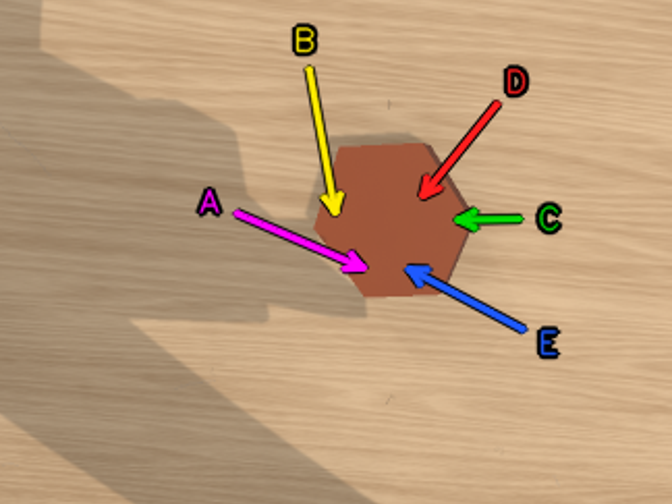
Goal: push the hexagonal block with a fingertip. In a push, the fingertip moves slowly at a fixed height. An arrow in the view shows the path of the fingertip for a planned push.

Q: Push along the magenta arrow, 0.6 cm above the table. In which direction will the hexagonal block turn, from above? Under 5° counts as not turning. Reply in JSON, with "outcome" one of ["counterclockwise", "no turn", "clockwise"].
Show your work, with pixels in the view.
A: The push goes from [237, 213] to [362, 267].
In the view, it goes mostly right.
The center of mass is at [397, 223].
The push's line passes below the center of mass.
Pushing right, below the center of mass, turns it counterclockwise.
Answer: {"outcome": "counterclockwise"}
